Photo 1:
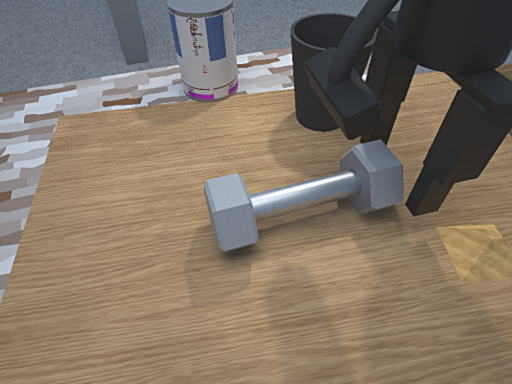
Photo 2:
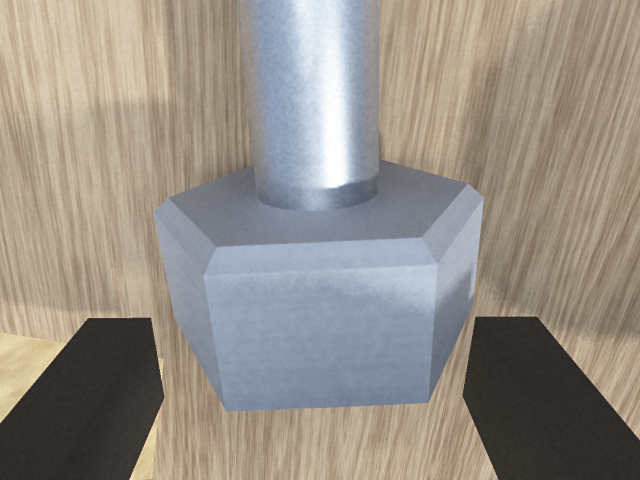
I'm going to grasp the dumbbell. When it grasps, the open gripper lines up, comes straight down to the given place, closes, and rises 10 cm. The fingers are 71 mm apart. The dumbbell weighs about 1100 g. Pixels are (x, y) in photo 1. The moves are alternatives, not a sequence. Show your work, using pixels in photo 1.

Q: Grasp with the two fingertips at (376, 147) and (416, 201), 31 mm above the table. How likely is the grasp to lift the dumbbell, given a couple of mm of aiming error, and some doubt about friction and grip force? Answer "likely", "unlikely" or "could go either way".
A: Way in: clear.
The fingers overlap it by 27 mm from their tips.
They meet a corner or a slope.
That's too steep for friction to hold.
Answer: unlikely

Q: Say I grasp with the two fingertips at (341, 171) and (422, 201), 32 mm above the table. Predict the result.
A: Way in: a finger hits the dumbbell at (349, 151).
Answer: A finger hits the dumbbell on the way in.

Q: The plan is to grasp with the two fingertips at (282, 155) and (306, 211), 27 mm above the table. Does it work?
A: Way in: clear.
The fingers overlap it by 14 mm from their tips.
Width at the pads: 23 mm
Once gripped, the pads press on it head-on.
Weight: about 1100 g
Center of mass: (302, 195), 2 mm horizontally from the middle of where it's gripped
The pads can hold that.
Answer: Yes
